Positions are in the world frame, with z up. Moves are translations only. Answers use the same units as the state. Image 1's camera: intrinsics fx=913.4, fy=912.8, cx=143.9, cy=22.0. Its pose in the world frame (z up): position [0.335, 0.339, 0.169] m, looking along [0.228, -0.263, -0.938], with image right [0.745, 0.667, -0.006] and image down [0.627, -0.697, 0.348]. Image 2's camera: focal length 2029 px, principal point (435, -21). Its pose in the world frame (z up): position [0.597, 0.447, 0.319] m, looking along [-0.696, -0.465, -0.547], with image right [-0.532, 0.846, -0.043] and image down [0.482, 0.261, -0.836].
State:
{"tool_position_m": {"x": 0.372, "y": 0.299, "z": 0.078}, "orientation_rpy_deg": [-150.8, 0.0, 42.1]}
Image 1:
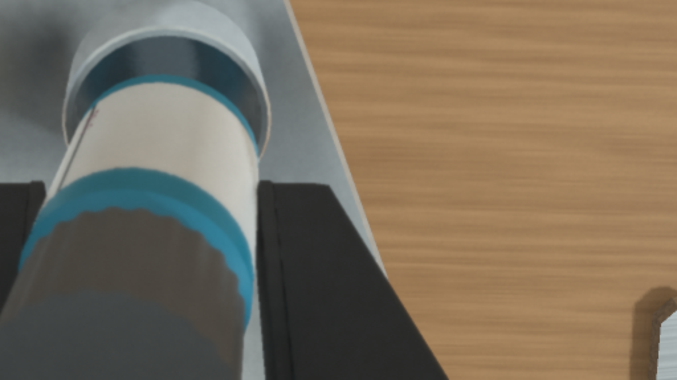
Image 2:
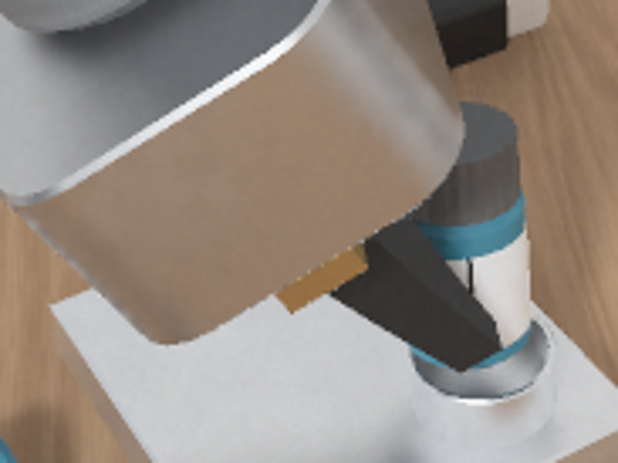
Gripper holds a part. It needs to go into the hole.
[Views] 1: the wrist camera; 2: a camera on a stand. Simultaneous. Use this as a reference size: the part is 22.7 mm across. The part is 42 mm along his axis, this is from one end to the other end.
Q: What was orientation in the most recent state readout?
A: [-150.8, 0.0, 42.1]
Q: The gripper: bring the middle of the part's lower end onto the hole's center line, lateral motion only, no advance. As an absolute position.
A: {"x": 0.370, "y": 0.301, "z": 0.078}
